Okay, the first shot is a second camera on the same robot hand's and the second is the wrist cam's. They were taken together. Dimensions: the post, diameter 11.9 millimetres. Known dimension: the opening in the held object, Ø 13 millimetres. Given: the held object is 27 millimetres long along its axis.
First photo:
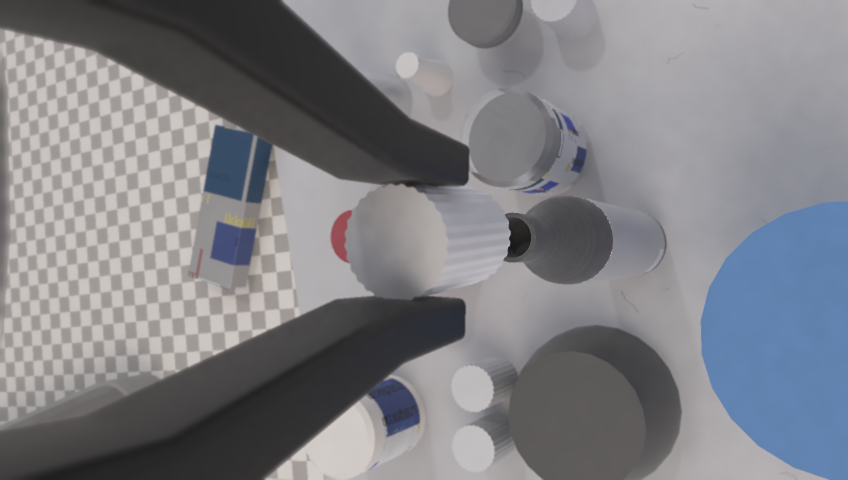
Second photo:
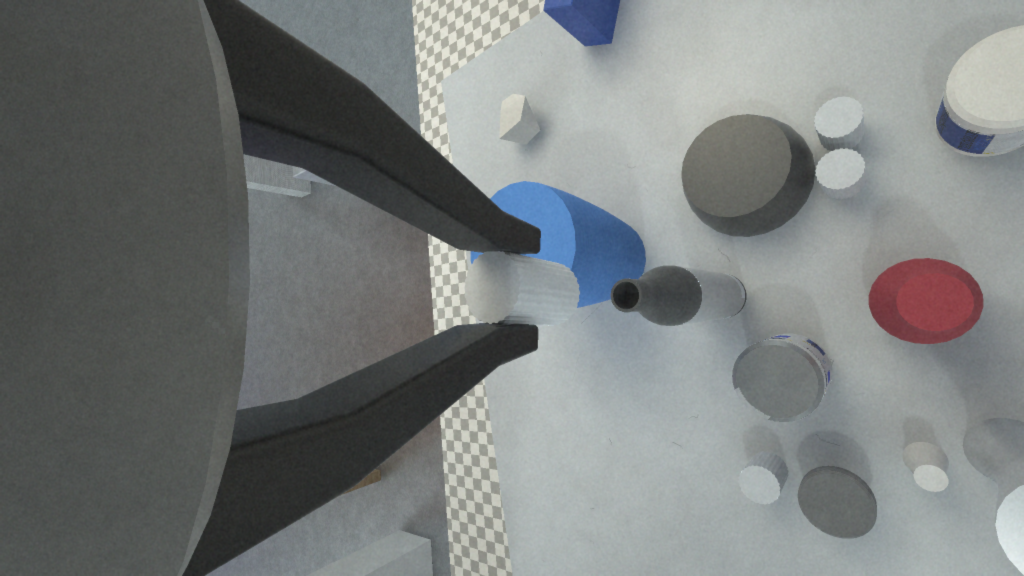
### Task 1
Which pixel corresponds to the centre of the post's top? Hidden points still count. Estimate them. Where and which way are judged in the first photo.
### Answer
(511, 237)
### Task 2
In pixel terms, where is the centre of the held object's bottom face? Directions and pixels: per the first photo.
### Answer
(464, 235)
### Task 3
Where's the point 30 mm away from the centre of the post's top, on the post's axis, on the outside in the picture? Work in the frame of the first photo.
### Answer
(457, 235)
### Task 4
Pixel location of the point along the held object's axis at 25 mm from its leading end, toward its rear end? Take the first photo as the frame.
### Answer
(400, 242)
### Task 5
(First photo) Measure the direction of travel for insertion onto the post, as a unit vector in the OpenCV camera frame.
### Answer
[0.47, 0.01, 0.88]
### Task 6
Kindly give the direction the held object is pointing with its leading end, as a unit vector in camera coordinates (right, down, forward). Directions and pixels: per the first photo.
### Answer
[0.45, -0.05, 0.89]
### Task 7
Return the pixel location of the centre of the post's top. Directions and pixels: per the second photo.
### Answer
(625, 295)
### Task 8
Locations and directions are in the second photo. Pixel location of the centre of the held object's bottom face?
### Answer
(552, 294)
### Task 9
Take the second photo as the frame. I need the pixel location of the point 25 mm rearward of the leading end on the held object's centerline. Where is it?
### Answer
(496, 287)
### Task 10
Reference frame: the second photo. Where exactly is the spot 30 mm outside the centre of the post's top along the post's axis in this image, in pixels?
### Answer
(583, 295)
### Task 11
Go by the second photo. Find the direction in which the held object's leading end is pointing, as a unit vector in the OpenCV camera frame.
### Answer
[0.63, 0.08, 0.77]
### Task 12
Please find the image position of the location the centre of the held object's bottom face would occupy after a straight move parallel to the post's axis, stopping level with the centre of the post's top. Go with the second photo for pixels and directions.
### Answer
(611, 294)
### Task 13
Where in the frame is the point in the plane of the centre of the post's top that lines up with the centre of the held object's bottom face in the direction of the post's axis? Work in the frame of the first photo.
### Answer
(533, 238)
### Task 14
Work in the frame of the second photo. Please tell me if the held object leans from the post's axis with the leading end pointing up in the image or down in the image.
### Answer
down
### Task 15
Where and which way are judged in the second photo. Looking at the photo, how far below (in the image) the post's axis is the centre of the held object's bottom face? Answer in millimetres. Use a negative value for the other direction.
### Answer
-0.2
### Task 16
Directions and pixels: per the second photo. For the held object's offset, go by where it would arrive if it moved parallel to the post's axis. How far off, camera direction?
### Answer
5.5 mm too far from the camera.
